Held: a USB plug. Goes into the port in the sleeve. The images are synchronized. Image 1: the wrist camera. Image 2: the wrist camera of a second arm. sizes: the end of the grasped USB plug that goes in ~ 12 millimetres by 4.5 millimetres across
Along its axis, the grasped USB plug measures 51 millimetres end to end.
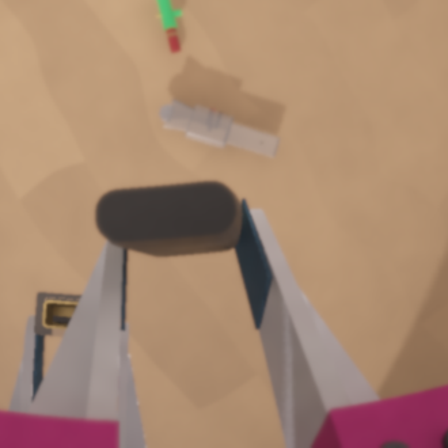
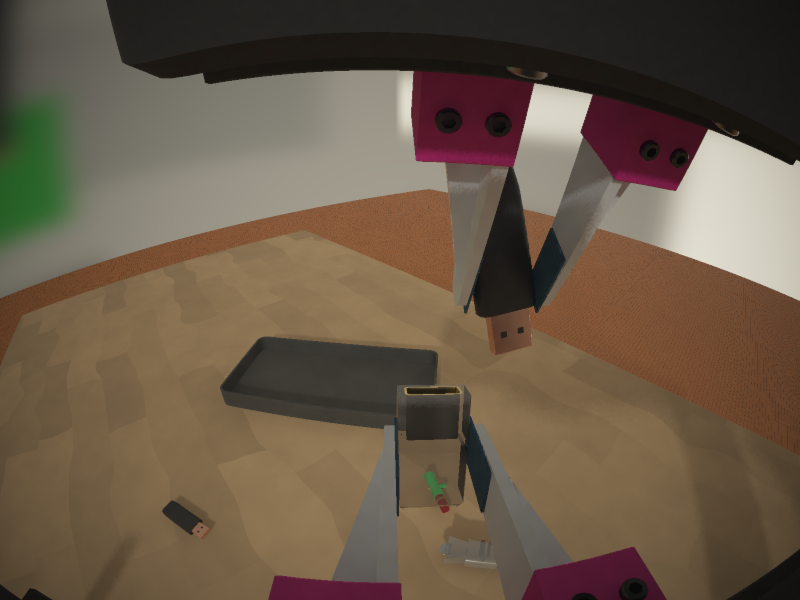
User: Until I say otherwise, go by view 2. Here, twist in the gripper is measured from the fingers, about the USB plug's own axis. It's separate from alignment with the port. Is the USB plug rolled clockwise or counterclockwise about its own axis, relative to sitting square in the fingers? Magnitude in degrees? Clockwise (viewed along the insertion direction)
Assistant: Counterclockwise, 4.9°
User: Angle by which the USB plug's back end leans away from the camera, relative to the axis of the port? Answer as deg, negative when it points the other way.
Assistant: -10.4
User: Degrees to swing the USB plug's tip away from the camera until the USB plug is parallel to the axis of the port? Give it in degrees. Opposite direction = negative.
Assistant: -10.4
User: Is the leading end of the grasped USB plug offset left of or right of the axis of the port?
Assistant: Right
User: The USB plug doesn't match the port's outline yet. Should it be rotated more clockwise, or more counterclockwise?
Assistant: It should be rotated more clockwise.
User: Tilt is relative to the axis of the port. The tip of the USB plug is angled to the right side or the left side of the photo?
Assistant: It is angled to the right side.
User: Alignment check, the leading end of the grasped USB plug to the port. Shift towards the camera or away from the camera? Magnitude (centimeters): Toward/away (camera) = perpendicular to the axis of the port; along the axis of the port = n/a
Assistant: Towards, 2.25 cm
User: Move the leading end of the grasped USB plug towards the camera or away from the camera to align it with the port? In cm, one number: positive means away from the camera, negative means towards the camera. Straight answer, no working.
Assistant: -2.25
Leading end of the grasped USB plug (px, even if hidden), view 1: (196, 241)
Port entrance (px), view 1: (74, 316)
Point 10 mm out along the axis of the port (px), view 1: (70, 313)
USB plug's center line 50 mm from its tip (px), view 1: (165, 213)
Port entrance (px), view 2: (432, 390)
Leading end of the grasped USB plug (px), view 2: (511, 348)
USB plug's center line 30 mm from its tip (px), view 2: (497, 246)
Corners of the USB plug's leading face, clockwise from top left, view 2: (489, 351), (526, 341), (532, 345), (495, 356)
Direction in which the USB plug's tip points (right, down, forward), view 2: [0.20, 0.96, 0.21]
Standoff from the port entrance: 0.66 cm
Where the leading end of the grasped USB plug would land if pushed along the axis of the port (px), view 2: (509, 370)
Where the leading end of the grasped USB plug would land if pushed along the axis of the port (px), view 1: (192, 246)
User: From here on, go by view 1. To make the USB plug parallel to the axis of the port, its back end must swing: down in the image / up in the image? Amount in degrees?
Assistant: Up, 7.3°
